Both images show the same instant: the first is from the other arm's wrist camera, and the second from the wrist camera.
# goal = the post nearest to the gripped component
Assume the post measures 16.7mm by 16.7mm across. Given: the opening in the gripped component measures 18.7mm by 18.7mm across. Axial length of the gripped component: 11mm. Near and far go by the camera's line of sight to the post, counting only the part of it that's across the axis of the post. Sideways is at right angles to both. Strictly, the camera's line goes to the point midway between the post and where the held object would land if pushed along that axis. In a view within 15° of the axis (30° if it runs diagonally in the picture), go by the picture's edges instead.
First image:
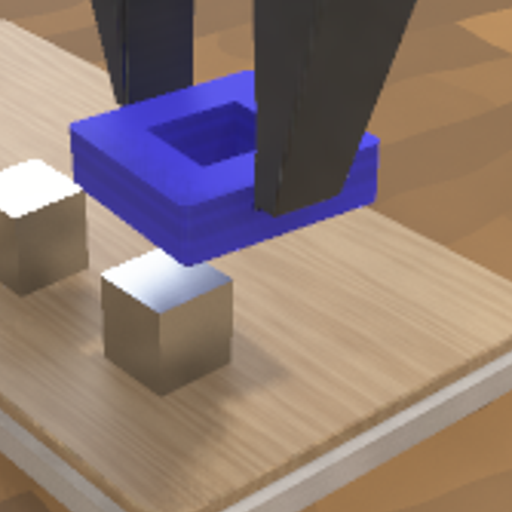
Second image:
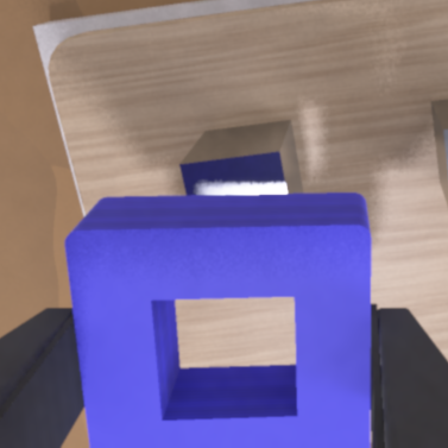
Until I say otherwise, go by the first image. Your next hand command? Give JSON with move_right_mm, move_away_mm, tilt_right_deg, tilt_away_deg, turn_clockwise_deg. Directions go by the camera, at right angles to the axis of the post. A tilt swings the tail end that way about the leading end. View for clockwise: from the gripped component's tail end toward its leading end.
{"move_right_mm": -9.4, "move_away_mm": -7.9, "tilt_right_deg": 2, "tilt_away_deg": -2, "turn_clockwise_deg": -8}
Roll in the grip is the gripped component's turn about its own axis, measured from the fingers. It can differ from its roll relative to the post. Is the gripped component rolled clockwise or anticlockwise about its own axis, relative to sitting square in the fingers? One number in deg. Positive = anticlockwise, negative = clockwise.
0
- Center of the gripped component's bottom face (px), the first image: (220, 191)
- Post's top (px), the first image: (166, 276)
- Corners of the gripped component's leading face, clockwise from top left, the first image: (69, 181), (251, 124), (380, 201), (185, 270)
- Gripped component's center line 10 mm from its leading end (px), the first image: (220, 137)
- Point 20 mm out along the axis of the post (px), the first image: (165, 173)
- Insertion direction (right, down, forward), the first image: [0.04, 0.75, 0.66]
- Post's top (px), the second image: (238, 204)
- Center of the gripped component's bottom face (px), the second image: (238, 312)
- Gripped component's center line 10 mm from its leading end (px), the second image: (227, 355)
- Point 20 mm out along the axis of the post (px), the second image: (211, 267)
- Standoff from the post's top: 12.3 mm
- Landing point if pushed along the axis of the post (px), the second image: (251, 270)
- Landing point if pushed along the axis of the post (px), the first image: (219, 253)
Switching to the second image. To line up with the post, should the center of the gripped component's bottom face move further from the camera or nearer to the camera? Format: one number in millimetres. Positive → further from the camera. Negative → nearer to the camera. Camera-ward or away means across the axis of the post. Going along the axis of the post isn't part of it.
-10.8
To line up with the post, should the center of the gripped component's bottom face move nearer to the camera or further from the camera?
Nearer
